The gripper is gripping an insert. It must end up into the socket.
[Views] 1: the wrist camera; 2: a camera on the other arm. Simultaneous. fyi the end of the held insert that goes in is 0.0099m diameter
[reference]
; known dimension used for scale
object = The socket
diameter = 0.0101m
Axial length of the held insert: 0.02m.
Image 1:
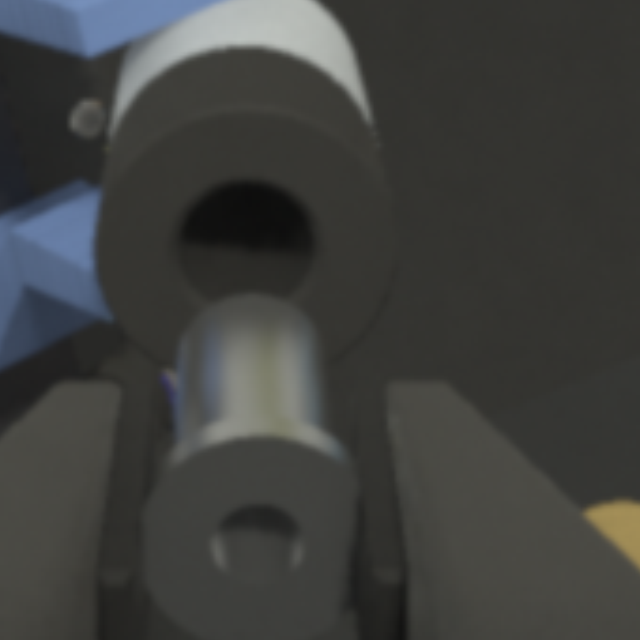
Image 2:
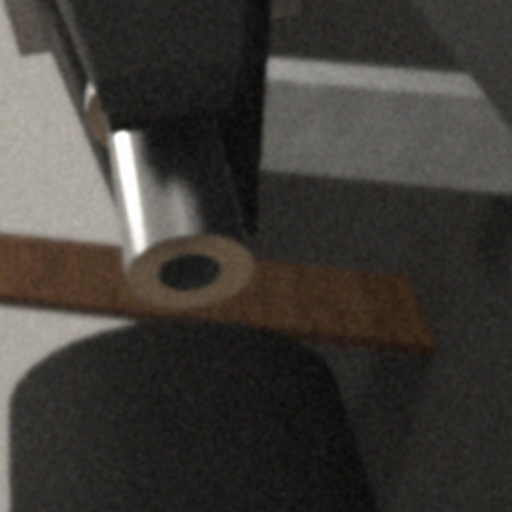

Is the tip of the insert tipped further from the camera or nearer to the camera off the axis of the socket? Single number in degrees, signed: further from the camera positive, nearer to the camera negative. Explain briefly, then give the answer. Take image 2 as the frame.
Tip at [189, 272]
10 mm back along its center line: [170, 175]
If it were straight, that would be at [170, 175]
The difference has a component of 0.1 px nearer to the camera
At about 7.48 px/mm, that's 0.1 / 7.48 = 0.0 mm
Its back end leans asin(0.0 / 10) = 0° that way
So: 0
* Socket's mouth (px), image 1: [246, 251]
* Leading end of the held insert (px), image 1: [251, 361]
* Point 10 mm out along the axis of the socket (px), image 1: [249, 316]
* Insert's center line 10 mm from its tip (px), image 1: [254, 444]
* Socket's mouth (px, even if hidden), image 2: [169, 403]
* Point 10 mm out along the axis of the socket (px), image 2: [150, 281]
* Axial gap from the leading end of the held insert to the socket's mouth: 10.4 mm
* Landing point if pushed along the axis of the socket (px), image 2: [214, 399]
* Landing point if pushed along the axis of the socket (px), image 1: [248, 291]
